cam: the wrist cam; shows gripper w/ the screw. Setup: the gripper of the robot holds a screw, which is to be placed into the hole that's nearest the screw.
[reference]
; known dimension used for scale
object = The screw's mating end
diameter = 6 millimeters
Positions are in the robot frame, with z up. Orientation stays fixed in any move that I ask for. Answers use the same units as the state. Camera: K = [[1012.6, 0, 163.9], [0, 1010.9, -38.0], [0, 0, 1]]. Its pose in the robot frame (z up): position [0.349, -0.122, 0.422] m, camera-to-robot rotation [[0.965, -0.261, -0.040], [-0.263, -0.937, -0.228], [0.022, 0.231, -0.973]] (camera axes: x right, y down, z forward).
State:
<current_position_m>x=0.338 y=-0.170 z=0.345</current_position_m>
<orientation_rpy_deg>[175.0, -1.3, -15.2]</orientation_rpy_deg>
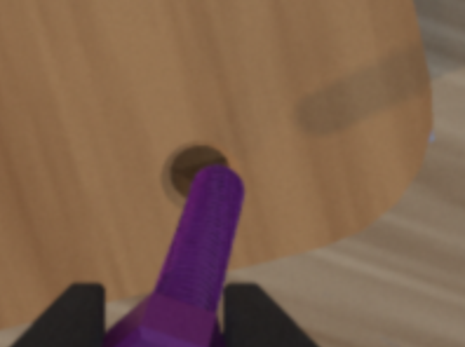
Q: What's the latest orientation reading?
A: [175.0, -1.3, -15.2]
